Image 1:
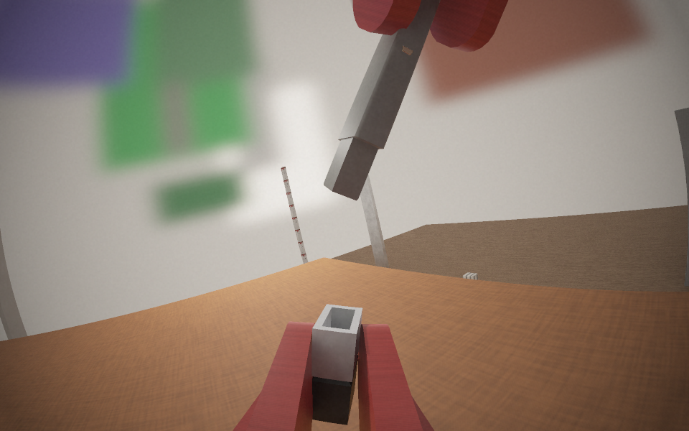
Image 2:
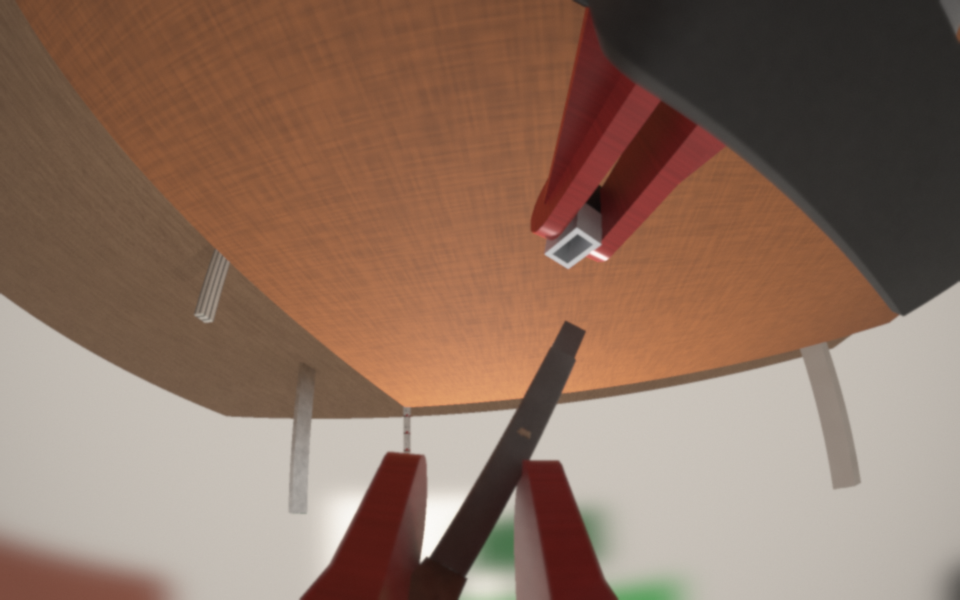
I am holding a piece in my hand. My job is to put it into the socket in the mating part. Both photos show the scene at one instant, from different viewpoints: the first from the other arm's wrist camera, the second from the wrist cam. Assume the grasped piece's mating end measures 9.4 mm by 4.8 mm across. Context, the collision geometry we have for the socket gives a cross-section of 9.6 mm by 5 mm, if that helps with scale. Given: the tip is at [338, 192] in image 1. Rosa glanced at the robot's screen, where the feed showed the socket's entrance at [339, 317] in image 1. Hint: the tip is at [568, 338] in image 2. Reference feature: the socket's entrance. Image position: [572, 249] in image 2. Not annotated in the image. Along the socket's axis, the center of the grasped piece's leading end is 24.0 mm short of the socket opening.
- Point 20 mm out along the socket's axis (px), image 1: [346, 214]
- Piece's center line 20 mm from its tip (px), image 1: [378, 94]
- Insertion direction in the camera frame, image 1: [-0.06, 1.00, 0.04]
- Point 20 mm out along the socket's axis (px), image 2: [565, 318]
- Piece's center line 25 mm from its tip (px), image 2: [519, 436]
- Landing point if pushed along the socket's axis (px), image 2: [576, 254]
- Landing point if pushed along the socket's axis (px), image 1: [331, 315]
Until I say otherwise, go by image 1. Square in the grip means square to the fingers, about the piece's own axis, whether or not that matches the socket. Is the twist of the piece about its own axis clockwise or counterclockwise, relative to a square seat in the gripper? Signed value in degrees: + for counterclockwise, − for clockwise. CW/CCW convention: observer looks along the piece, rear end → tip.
-9
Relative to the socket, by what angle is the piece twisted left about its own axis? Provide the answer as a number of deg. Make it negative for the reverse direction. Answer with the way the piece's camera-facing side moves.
-23
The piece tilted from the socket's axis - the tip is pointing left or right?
Left
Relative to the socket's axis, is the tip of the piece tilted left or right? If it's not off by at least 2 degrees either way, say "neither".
Left
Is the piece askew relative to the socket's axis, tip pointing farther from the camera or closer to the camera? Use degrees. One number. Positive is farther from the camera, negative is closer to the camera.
4
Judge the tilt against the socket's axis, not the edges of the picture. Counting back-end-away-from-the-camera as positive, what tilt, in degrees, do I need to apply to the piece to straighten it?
4 degrees
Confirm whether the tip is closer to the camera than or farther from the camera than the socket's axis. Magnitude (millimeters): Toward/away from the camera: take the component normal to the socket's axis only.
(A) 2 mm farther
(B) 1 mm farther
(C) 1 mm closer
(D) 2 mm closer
B
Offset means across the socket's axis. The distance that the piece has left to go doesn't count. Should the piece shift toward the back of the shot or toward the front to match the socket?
Toward the front
